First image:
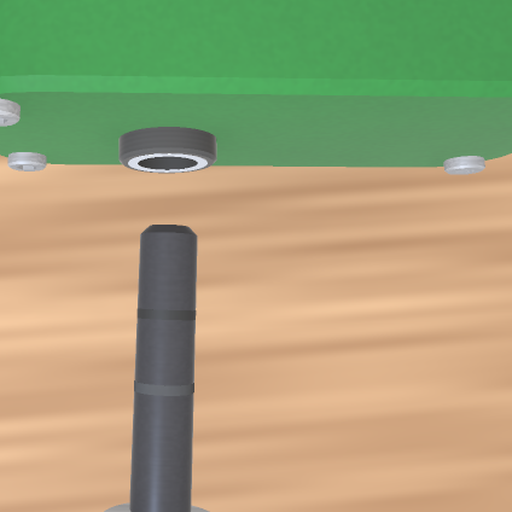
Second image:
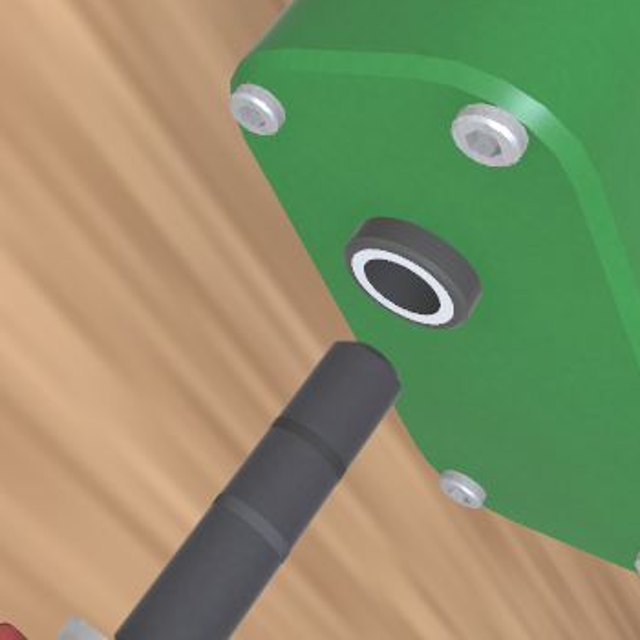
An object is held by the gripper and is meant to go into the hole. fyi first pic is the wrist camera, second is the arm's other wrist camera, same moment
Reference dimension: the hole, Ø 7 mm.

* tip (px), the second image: (371,360)
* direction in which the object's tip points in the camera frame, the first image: [0.04, -0.98, 0.20]
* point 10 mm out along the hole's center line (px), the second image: (342,378)
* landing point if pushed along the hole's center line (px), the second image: (416,291)
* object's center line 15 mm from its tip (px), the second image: (265,507)
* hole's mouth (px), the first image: (167,163)
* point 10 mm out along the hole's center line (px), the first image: (168,249)
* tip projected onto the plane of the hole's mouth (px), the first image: (168,160)
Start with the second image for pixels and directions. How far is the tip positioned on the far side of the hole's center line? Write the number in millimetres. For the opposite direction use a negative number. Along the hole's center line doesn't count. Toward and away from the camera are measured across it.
-0.8
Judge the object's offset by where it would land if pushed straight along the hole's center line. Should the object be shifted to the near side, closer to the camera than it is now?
No
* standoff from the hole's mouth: 7.6 mm
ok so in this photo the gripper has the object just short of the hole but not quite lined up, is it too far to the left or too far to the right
too far to the right
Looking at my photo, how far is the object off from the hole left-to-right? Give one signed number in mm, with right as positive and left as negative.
+1.2 mm
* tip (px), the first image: (169,226)
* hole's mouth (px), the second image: (401,286)
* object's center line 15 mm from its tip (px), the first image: (164,366)
